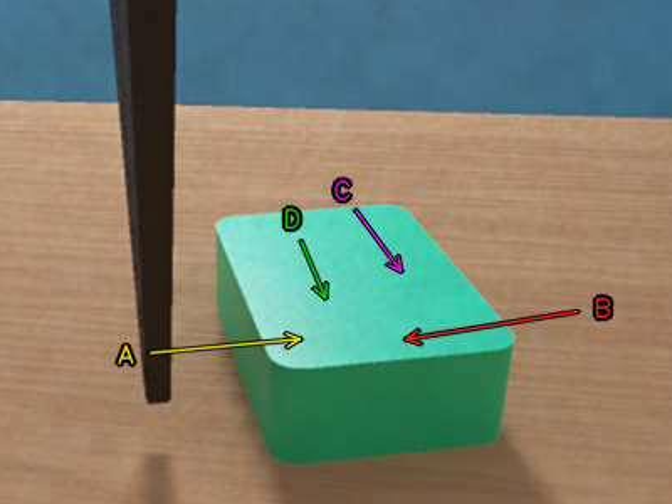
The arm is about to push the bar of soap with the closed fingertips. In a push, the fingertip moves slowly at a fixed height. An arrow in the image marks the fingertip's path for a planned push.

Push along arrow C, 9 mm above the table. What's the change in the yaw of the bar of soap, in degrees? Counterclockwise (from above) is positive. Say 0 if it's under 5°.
-11
